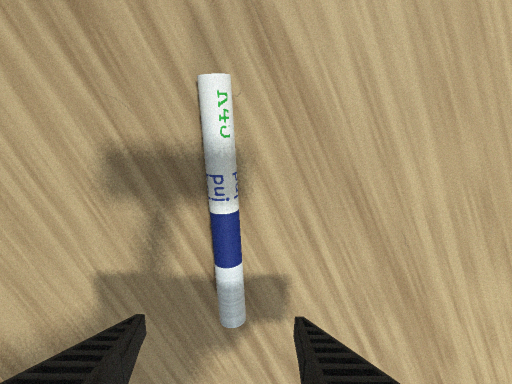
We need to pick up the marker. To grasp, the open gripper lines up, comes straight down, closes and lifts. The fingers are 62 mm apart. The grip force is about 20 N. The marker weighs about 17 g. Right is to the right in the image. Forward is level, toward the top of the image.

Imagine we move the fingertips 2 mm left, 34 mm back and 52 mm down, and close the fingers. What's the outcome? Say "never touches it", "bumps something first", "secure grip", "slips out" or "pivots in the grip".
secure grip

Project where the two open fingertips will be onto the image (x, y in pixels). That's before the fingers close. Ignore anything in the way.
(177, 309) and (277, 310)
